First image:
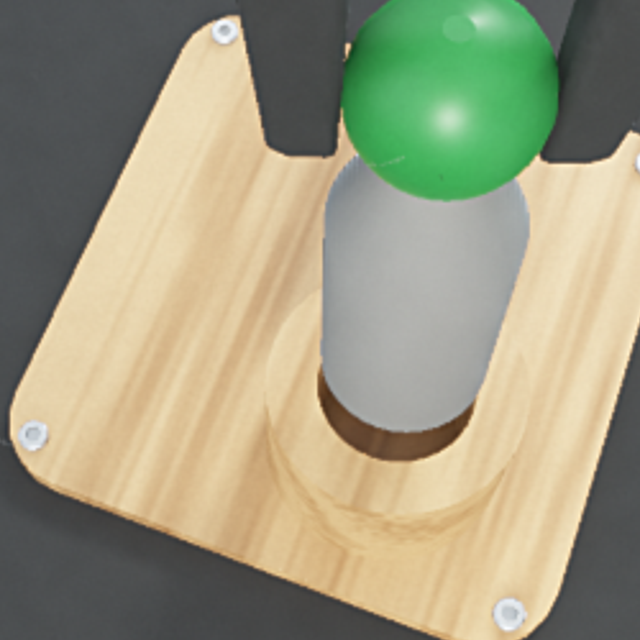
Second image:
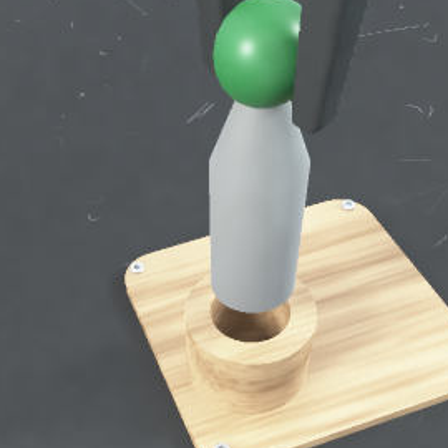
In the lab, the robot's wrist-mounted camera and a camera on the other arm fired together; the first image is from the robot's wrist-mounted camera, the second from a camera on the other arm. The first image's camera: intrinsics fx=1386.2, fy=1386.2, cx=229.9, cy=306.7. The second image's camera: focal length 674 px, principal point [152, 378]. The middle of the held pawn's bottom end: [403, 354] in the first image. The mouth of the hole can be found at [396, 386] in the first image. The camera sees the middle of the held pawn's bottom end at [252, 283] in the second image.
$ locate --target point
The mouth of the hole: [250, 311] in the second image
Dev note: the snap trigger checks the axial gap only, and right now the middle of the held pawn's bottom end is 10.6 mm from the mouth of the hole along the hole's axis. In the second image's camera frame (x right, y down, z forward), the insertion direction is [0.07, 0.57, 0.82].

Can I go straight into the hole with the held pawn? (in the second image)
Yes. It's lined up and straight, so guide it straight in.
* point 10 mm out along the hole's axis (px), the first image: [403, 356]
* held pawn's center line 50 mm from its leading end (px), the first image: [439, 143]
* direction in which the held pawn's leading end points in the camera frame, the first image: [0.05, 0.41, 0.91]
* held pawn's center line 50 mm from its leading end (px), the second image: [262, 96]
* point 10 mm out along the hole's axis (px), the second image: [252, 284]
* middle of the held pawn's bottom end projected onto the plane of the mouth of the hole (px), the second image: [250, 311]
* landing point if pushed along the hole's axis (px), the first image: [396, 385]
